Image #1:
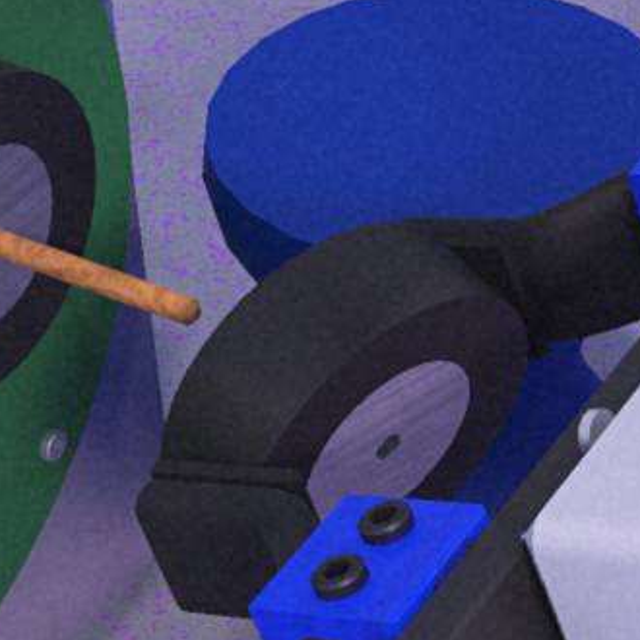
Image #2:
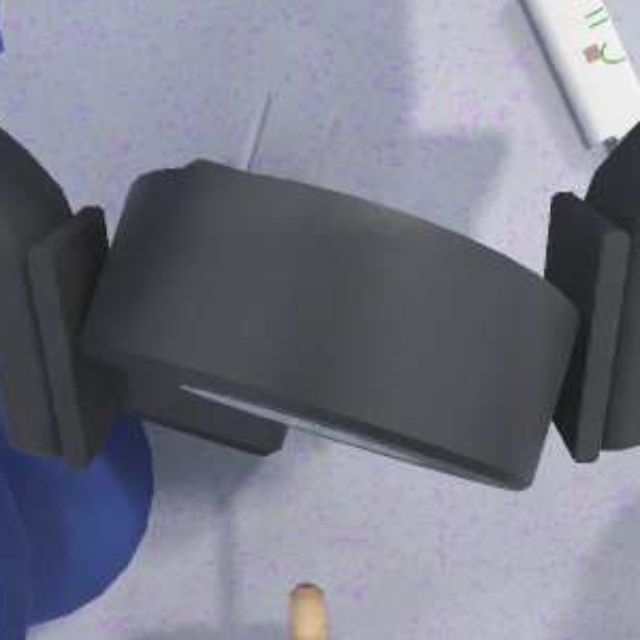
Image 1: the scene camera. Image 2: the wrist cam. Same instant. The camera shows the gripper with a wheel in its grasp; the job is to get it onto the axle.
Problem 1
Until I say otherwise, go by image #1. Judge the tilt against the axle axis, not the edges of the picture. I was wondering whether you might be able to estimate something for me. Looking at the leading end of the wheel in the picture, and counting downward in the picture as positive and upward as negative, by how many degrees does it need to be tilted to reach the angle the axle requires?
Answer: +20°
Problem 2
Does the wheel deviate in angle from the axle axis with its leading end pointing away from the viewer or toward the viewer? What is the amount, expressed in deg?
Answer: 5° away
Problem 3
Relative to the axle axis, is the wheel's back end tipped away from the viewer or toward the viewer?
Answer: toward
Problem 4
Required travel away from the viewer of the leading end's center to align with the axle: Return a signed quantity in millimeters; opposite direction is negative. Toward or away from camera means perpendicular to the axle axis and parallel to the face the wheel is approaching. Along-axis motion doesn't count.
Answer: -1.8
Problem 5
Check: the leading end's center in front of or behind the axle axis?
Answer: behind
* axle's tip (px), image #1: (197, 314)
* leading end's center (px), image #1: (304, 366)
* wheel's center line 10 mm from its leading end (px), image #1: (361, 421)
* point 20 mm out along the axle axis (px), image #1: (347, 368)
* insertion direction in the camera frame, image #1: [-0.89, -0.28, 0.37]
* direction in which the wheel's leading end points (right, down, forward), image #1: [-0.68, -0.57, 0.46]
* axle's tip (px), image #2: (306, 585)
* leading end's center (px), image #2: (301, 425)
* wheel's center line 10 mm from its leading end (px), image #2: (334, 319)
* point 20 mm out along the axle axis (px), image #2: (301, 360)
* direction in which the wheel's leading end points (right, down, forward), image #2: [-0.30, 0.95, -0.05]
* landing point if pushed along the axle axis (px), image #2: (304, 577)
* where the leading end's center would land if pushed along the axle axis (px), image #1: (199, 328)
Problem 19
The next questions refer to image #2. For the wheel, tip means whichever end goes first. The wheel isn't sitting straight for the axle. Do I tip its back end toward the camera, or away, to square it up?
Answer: Toward
